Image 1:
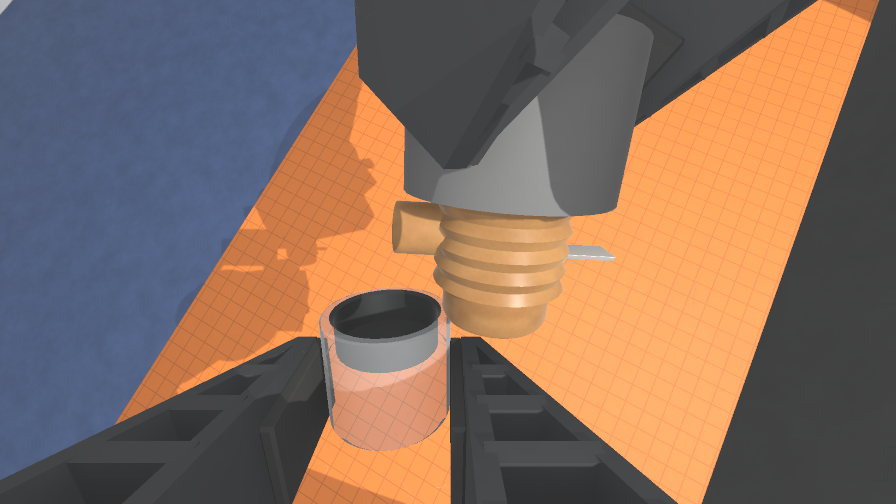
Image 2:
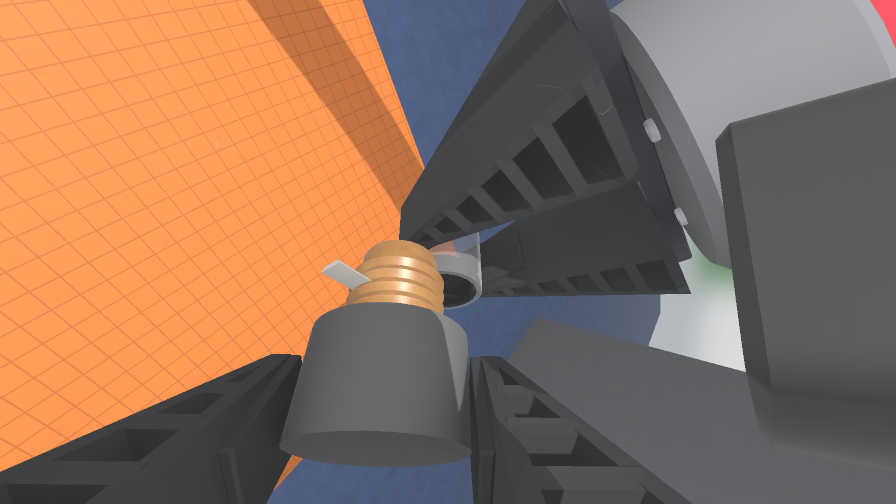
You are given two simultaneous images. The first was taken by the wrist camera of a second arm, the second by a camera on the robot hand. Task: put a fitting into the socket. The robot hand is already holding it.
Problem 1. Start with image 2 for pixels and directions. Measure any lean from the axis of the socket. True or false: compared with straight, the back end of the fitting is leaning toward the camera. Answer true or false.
true
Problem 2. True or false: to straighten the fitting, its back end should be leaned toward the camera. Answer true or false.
false
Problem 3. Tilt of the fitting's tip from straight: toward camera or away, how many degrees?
Away, 4°
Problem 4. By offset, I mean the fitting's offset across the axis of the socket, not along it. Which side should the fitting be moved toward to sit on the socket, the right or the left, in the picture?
right
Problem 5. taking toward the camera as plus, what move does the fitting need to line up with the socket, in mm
-18.0 mm
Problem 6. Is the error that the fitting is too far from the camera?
No
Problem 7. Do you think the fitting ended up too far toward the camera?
Yes
